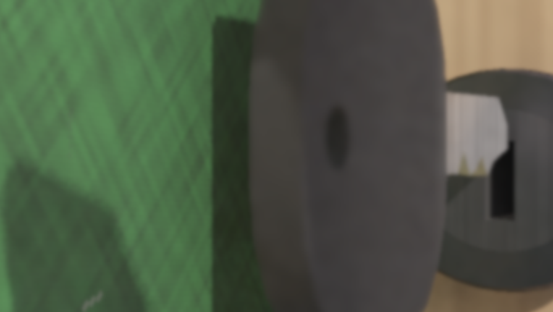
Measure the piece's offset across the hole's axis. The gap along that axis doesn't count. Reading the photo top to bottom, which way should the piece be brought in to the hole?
Toward the bottom
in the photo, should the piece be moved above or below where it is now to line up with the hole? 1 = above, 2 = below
2
